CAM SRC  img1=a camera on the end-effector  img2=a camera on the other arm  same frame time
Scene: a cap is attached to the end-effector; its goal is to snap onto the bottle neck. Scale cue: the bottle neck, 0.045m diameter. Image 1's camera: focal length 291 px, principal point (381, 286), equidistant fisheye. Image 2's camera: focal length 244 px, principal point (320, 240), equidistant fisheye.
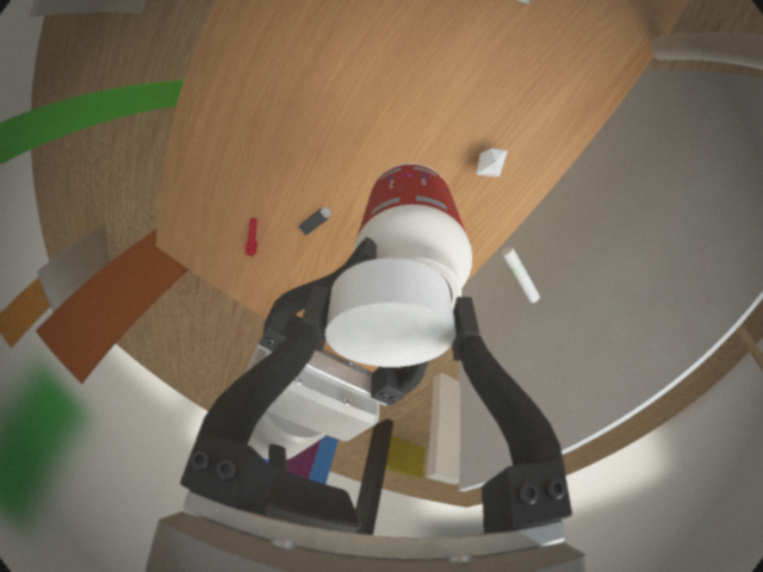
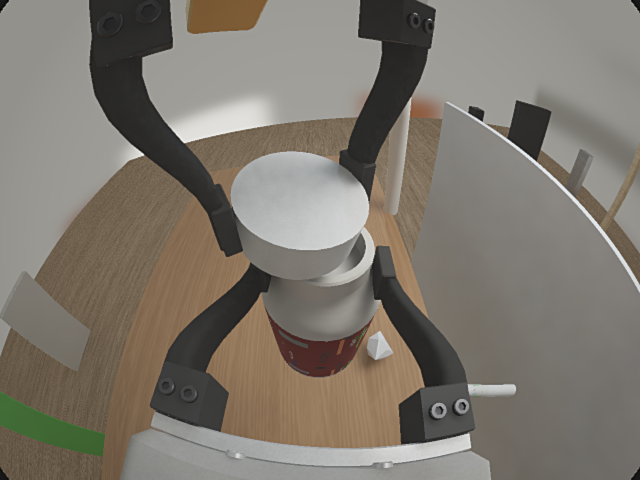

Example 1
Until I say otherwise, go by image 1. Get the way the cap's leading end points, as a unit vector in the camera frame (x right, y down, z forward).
[0.02, -0.77, 0.63]
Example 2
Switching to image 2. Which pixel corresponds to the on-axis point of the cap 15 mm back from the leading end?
(299, 200)
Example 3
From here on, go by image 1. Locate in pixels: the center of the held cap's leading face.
(390, 299)
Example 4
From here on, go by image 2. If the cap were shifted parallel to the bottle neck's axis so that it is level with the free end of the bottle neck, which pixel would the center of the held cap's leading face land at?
(296, 240)
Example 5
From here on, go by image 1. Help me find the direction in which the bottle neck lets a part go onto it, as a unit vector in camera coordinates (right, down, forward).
[0.07, -0.62, 0.78]
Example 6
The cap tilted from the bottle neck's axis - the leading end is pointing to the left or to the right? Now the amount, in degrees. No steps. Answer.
left, 3°
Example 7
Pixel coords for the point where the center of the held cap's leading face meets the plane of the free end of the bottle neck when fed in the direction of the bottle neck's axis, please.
(391, 286)
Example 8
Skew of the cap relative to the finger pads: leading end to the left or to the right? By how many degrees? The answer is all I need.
left, 4°
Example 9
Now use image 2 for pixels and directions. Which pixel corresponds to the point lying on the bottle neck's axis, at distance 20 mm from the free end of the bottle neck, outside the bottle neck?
(326, 205)
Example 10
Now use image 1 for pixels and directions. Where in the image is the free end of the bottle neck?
(413, 299)
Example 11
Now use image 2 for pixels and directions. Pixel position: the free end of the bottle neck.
(324, 242)
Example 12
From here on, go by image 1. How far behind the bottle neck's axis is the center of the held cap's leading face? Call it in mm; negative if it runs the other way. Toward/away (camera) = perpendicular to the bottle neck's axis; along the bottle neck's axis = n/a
-7
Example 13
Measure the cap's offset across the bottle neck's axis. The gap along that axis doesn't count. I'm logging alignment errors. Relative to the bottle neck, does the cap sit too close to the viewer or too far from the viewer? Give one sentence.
It sits too close to the viewer.
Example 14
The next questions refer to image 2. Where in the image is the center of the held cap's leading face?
(295, 225)
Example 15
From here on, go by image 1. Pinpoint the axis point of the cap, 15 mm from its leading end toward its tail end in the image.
(390, 329)
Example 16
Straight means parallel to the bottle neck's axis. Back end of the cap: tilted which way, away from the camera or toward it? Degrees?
Away from the camera, 12°
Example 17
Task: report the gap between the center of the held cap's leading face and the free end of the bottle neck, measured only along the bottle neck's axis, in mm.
9 mm
